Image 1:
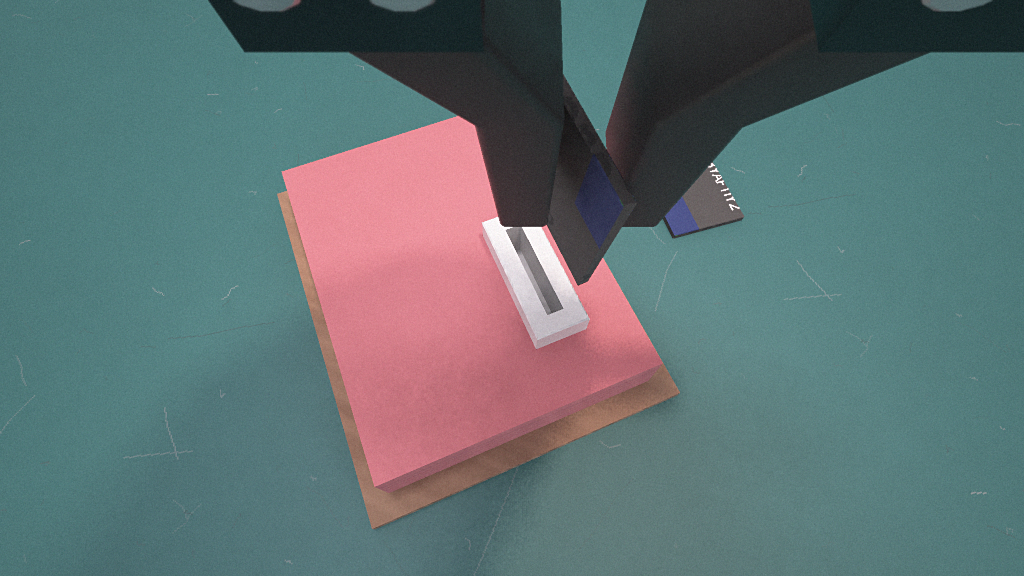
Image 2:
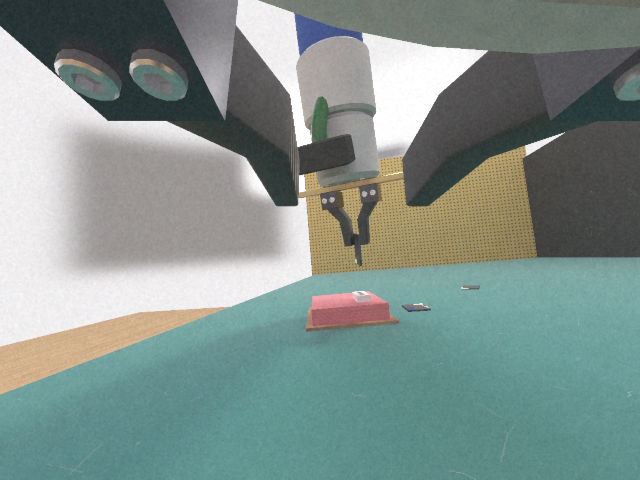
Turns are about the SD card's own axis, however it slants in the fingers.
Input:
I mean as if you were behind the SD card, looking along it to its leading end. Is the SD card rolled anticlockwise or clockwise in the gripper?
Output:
anticlockwise
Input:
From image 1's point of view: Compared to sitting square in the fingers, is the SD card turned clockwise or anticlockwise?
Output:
anticlockwise
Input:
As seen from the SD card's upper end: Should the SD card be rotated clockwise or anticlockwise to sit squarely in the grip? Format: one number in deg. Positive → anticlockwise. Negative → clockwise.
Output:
-25
